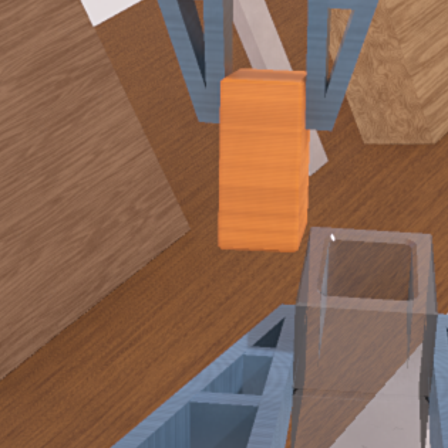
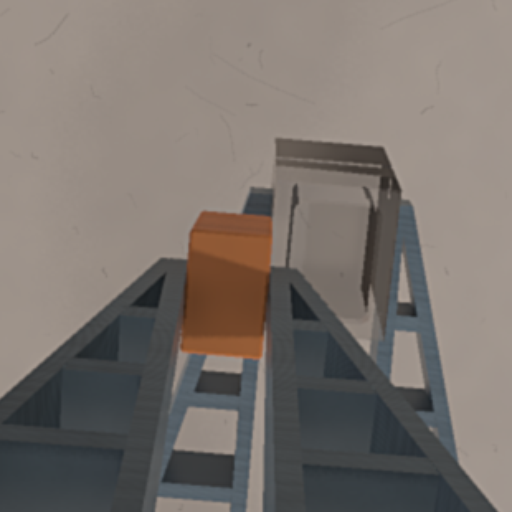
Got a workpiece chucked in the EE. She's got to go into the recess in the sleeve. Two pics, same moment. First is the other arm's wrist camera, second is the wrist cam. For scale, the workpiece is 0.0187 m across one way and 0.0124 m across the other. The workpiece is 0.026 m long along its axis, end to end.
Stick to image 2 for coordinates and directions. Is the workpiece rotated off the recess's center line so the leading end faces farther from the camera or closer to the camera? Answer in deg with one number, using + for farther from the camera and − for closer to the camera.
10.8
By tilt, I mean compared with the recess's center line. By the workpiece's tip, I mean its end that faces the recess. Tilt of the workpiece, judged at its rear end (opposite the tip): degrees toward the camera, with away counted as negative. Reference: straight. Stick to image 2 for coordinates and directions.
10.8°
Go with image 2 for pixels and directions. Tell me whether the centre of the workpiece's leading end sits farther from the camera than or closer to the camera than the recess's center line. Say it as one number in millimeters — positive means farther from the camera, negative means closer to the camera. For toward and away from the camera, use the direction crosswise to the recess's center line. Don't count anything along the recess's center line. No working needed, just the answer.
-1.3
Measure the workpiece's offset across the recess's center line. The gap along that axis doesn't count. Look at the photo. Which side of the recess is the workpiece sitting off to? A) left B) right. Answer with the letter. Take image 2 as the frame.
A
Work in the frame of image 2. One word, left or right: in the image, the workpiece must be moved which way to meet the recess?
right
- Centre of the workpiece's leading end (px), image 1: (264, 236)
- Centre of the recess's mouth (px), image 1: (369, 265)
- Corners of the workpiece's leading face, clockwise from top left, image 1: (238, 221), (304, 224), (294, 252), (220, 249)
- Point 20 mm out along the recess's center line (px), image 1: (376, 153)
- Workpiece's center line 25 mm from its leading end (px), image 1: (268, 84)
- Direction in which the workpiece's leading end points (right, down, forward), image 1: [-0.04, 0.98, 0.20]
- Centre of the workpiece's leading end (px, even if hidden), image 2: (231, 267)
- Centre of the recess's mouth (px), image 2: (331, 262)
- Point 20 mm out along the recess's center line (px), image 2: (338, 304)
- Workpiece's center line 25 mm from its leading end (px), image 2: (226, 292)
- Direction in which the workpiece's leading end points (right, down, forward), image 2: [0.02, -0.04, 1.00]
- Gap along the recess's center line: 4.5 mm
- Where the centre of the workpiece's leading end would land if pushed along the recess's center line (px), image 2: (232, 258)
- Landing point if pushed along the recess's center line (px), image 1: (264, 260)
